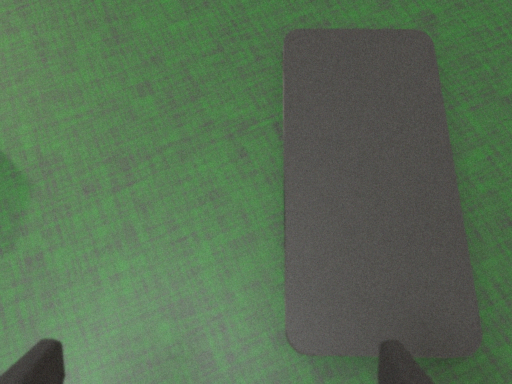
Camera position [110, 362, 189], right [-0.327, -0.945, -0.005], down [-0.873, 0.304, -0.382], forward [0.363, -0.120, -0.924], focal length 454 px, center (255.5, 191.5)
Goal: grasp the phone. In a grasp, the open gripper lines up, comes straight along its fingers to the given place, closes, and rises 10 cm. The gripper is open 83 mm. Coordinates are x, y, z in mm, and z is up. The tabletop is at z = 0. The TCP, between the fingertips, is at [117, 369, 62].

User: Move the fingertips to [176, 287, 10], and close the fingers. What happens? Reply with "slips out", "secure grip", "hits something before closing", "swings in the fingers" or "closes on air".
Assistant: secure grip
